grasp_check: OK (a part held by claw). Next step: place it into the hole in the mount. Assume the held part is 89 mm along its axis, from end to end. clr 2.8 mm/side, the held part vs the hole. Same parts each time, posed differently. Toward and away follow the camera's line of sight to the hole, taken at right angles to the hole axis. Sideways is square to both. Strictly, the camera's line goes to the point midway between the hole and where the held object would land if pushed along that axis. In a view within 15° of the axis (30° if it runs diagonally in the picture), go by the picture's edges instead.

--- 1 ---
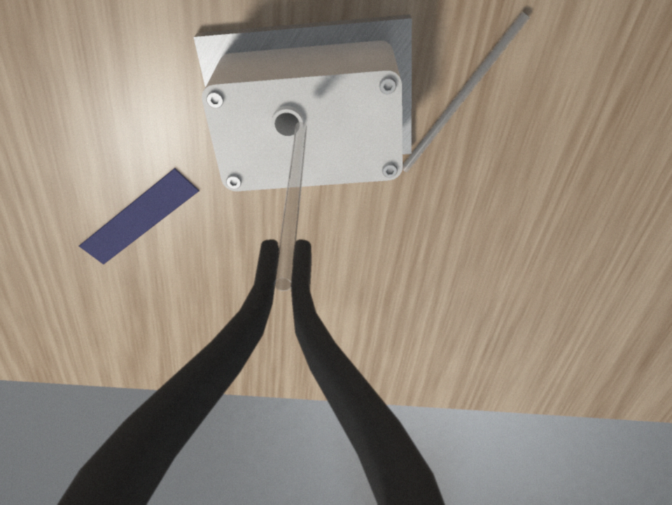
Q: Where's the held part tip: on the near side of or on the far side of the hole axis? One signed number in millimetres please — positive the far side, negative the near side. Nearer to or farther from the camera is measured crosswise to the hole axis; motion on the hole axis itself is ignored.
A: -5.2
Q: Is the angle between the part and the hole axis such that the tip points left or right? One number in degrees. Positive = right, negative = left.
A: 0
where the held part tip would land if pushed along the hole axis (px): [302, 114]

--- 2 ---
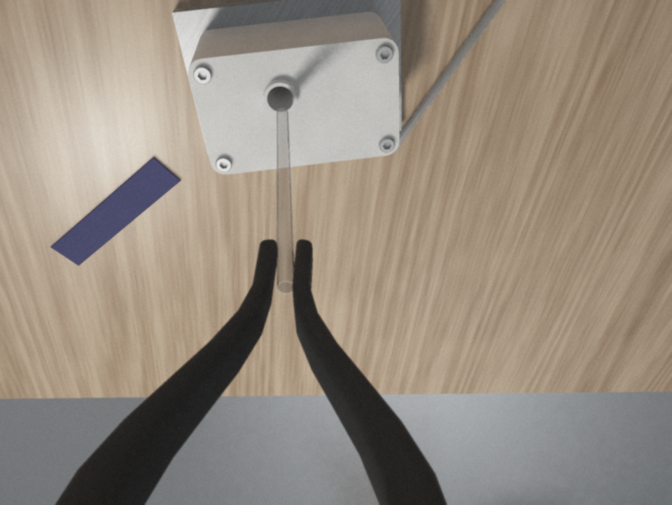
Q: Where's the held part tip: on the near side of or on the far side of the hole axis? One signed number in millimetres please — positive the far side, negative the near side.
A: 2.3
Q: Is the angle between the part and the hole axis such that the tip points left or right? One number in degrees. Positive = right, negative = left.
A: 0
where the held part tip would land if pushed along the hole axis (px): [282, 105]

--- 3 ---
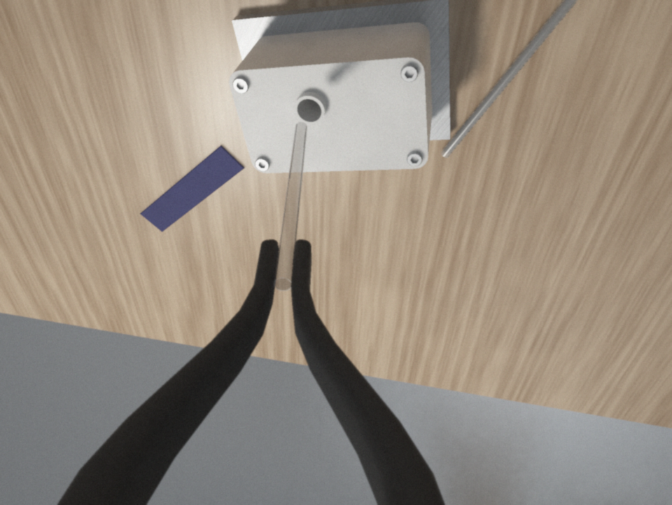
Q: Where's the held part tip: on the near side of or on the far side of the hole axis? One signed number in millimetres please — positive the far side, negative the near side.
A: -1.6
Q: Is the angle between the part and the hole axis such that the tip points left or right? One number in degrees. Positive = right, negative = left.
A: -8
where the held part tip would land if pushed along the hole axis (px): [310, 107]

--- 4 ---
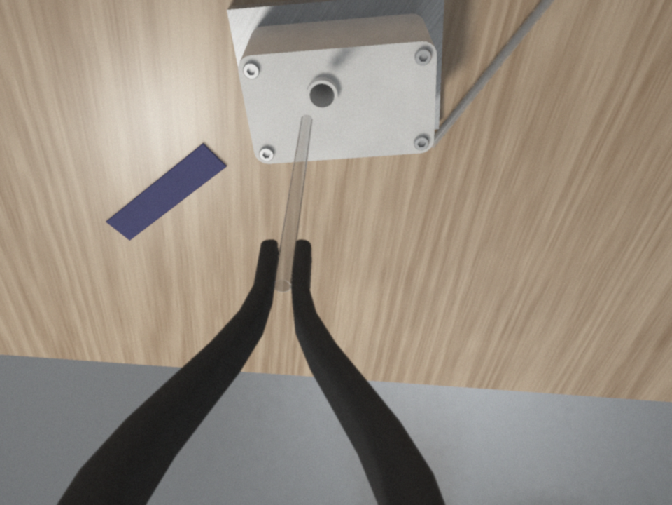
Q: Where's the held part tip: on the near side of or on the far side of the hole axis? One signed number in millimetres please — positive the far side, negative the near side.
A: 1.5
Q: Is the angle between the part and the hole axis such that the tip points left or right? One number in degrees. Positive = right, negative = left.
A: 1
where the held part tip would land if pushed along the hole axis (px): [309, 97]

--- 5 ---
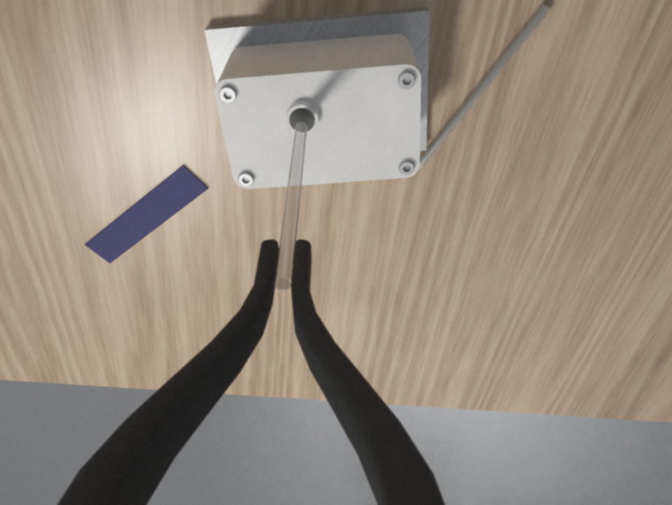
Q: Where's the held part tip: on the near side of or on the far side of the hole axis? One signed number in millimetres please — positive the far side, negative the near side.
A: 0.0
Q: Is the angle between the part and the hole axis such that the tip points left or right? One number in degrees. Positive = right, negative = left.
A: 0
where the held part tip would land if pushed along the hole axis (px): [302, 120]

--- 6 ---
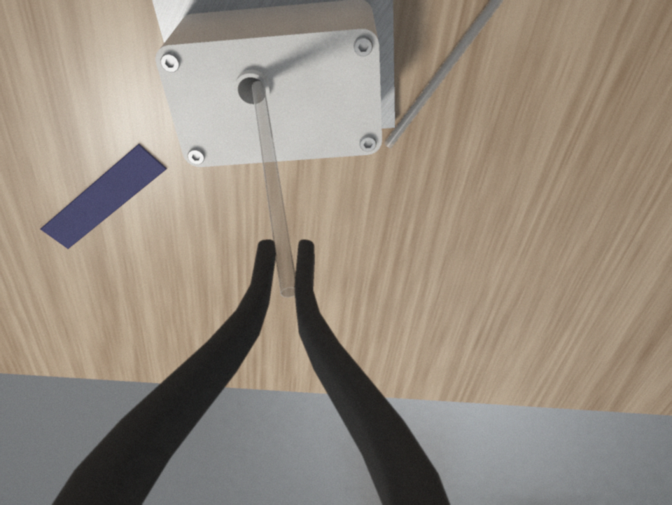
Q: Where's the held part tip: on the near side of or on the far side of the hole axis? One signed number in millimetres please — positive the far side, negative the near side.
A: -2.9
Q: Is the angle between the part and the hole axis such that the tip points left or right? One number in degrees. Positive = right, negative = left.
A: -14
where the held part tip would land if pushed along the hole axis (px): [258, 85]

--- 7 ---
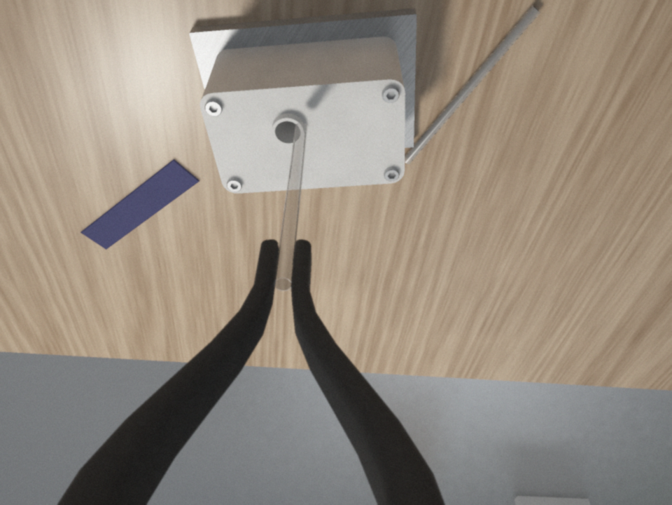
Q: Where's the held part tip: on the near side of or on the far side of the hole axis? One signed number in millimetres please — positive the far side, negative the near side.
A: -6.3
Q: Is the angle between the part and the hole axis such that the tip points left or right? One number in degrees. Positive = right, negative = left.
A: 1
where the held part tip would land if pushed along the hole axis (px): [301, 119]
